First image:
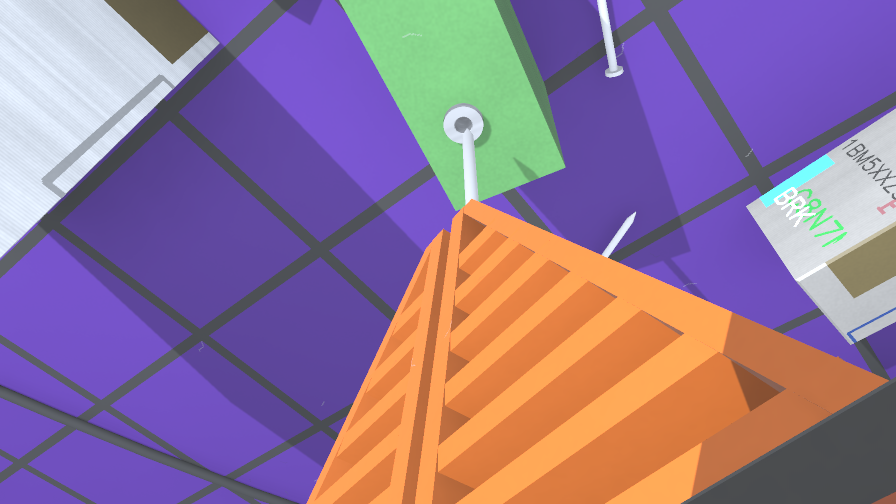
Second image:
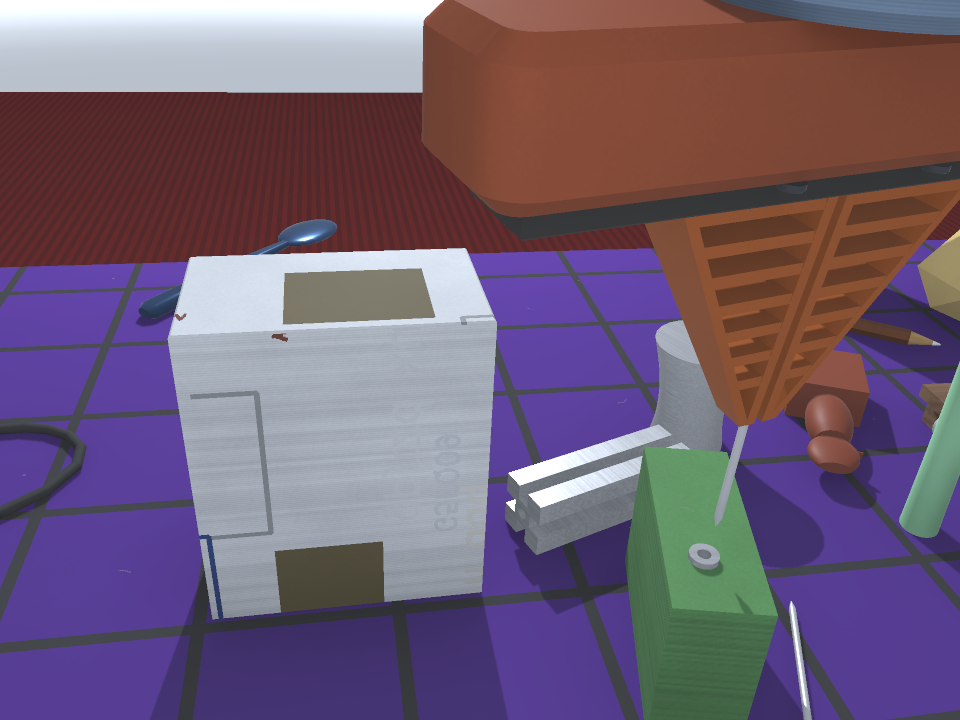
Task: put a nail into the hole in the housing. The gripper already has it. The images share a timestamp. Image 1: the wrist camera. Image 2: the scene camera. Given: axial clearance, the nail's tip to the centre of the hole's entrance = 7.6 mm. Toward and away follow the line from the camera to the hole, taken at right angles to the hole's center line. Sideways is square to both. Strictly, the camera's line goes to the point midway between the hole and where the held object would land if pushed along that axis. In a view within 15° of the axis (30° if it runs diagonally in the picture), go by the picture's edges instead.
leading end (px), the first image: (467, 129)
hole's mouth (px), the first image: (463, 125)
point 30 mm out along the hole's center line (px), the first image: (461, 205)
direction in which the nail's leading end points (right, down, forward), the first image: [0.00, -0.59, 0.81]
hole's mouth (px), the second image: (704, 553)
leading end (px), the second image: (715, 525)
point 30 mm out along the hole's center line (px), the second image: (726, 458)
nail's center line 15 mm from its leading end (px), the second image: (728, 479)
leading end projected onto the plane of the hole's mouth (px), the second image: (710, 548)
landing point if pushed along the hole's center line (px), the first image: (467, 112)

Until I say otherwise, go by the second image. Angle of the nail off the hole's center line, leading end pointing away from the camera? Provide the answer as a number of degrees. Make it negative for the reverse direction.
2

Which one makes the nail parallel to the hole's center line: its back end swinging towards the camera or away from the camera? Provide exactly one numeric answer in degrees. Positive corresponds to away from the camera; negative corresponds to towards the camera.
2

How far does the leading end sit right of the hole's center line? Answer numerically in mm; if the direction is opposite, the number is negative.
1.2

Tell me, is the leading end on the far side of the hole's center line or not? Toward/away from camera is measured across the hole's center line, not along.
yes

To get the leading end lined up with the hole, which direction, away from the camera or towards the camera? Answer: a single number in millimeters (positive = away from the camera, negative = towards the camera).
-2.6
